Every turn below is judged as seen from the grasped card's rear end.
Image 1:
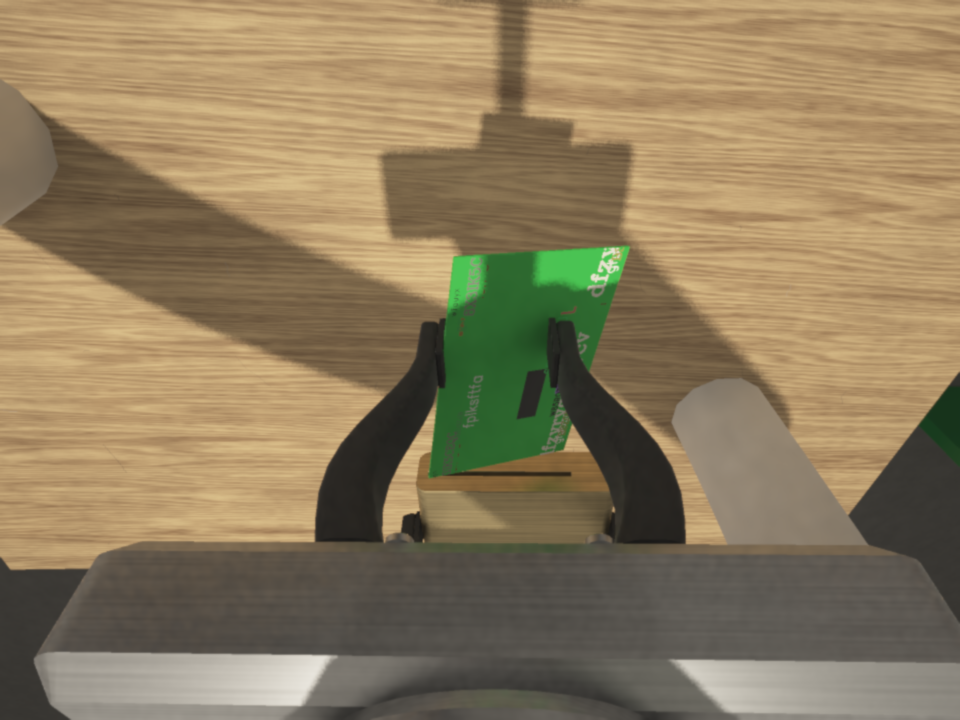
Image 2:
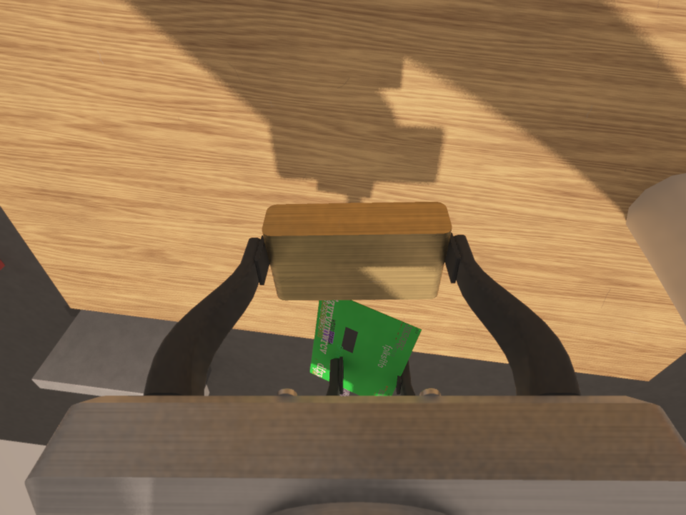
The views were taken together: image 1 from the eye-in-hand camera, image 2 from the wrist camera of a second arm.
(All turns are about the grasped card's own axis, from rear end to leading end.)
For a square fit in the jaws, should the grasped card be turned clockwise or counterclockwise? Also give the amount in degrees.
Clockwise, 23°
